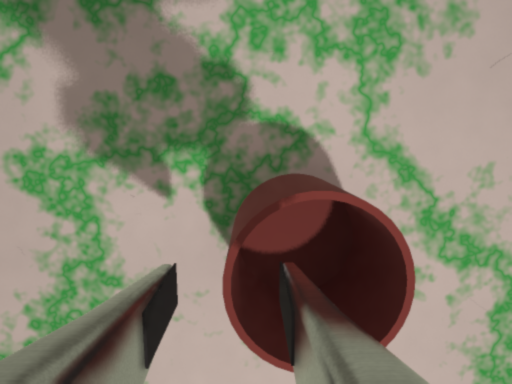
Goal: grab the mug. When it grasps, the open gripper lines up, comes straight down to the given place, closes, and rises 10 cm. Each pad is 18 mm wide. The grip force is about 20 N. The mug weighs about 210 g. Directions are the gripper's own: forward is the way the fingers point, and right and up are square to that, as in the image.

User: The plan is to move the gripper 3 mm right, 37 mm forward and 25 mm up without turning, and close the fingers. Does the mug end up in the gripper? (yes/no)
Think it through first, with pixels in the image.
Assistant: Open fingertips: (197, 207) and (279, 206)
Their height above the table: 47 mm
Way in: a finger hits the mug at (288, 206).
Answer: no

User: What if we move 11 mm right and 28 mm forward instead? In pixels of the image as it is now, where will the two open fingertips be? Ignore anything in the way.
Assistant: (211, 260) and (296, 258)

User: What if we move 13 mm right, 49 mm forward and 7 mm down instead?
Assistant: (220, 259) and (296, 258)
